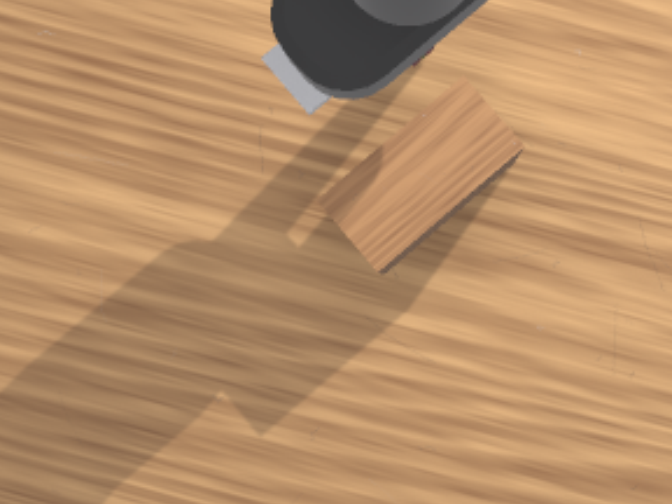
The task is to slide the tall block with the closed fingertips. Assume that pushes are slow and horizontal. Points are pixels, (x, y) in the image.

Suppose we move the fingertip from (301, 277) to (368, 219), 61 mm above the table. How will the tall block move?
It slides along with almost no turn.
